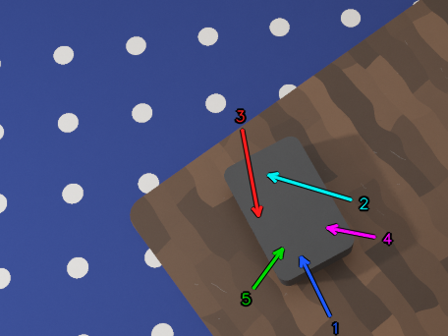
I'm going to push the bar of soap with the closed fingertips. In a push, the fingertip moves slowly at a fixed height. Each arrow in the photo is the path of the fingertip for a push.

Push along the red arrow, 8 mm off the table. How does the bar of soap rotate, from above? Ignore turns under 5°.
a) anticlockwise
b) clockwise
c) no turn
a
